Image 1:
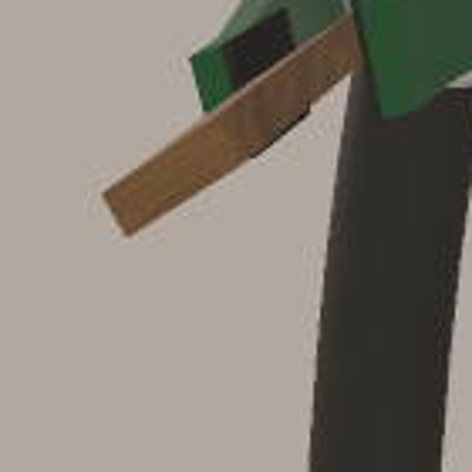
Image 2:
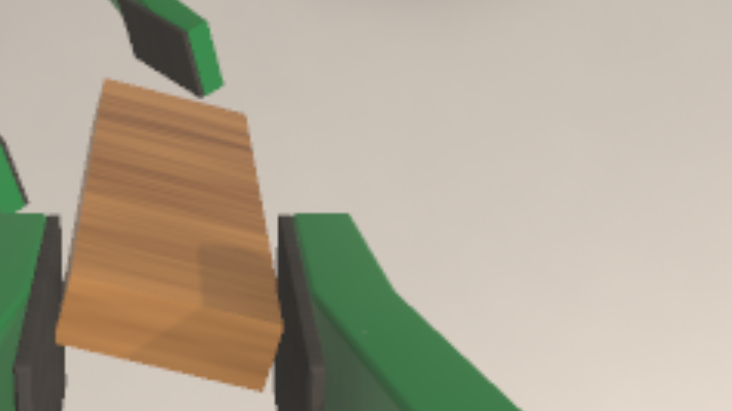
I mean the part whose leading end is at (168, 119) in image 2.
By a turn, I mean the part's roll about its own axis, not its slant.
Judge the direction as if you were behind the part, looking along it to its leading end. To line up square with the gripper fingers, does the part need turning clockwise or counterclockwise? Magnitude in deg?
Counterclockwise, 15°

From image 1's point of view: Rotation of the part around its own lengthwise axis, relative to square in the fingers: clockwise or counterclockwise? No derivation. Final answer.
Counterclockwise

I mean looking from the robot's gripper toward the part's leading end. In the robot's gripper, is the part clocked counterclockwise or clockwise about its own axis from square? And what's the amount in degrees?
Clockwise, 15°

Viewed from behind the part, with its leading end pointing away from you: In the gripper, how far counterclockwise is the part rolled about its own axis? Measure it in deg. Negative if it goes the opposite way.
-15
